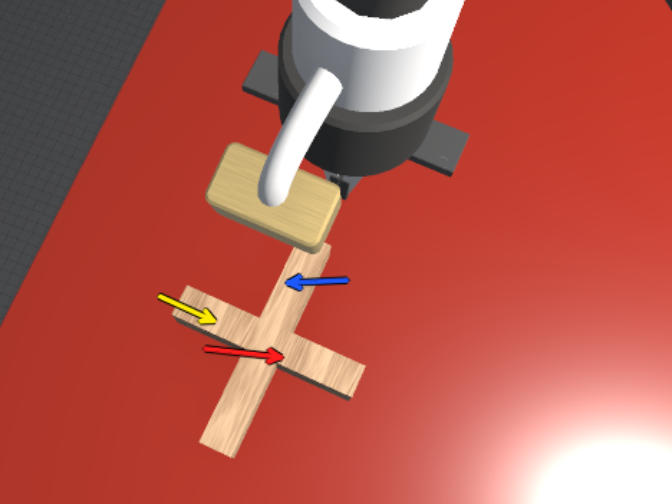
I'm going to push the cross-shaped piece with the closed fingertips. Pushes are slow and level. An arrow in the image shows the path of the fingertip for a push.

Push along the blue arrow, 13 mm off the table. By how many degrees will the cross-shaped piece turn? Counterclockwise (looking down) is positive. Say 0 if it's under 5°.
17
